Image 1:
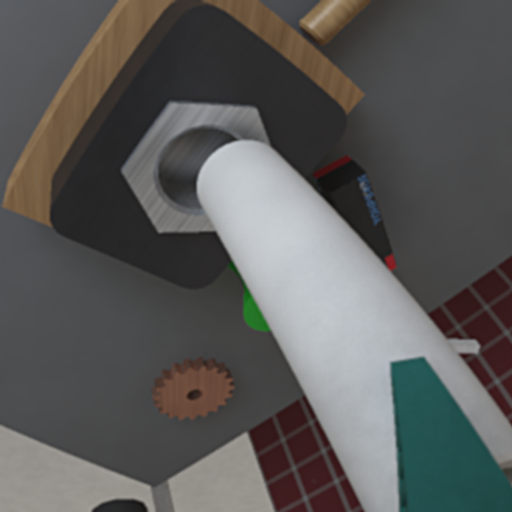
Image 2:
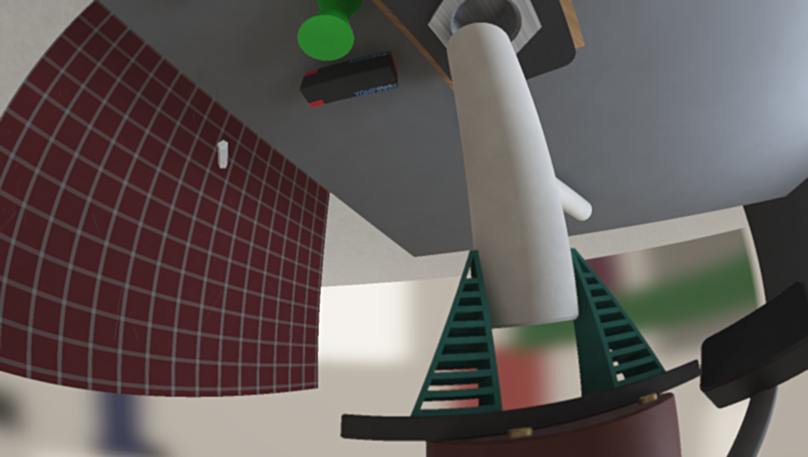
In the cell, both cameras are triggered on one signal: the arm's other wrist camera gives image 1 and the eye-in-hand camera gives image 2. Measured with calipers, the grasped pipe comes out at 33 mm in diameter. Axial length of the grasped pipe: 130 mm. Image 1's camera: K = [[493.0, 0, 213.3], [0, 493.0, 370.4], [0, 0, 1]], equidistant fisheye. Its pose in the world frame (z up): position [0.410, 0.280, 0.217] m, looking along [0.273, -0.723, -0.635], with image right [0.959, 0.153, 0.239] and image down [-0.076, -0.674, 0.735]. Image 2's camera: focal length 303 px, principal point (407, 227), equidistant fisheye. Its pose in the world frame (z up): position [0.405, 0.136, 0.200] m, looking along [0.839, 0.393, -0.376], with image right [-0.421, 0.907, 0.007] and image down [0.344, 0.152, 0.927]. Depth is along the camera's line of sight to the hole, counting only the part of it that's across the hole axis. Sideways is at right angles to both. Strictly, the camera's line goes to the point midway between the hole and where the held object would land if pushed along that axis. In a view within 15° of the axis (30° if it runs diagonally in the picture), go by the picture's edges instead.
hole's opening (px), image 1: (204, 172)
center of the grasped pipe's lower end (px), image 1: (242, 182)
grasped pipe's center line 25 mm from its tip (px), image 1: (267, 216)
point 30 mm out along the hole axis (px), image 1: (226, 212)
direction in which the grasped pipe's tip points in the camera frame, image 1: [-0.28, -0.71, 0.65]
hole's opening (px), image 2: (486, 23)
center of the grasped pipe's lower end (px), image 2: (478, 48)
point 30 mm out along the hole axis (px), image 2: (499, 55)
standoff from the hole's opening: 9.6 mm
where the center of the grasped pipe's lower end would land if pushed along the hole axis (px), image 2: (475, 39)
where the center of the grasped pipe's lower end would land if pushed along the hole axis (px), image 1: (234, 171)
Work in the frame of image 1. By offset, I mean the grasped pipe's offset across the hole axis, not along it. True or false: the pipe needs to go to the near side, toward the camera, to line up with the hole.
True
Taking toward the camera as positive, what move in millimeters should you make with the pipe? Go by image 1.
6.1 mm
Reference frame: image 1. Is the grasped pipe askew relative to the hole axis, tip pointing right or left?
left
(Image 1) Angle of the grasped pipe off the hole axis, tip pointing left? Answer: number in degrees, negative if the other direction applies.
+3
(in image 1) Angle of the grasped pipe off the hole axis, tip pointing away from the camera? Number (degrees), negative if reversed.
0
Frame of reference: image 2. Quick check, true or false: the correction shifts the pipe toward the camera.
True
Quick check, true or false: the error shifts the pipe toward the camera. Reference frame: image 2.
False
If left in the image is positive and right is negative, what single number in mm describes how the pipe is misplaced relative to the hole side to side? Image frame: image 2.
+8.2 mm
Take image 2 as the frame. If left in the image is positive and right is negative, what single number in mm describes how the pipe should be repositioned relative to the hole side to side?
-8.2 mm
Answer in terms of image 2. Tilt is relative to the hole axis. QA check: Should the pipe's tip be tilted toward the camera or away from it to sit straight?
The tip should be tilted 3° away from the camera.
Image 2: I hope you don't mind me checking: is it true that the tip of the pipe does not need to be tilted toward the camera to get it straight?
Yes
